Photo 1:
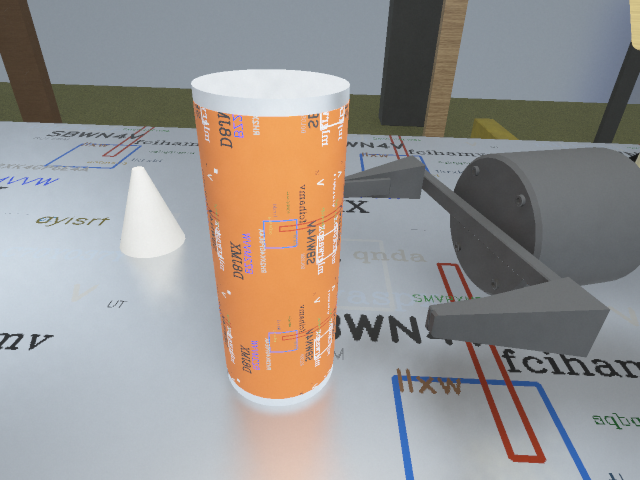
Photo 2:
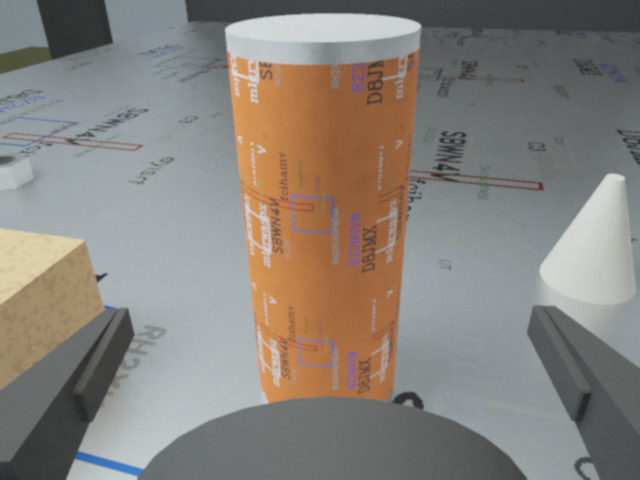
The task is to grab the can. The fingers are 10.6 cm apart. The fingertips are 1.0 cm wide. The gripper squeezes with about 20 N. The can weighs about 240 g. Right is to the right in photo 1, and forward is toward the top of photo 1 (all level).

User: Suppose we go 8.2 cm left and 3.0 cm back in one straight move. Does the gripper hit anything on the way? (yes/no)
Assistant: yes
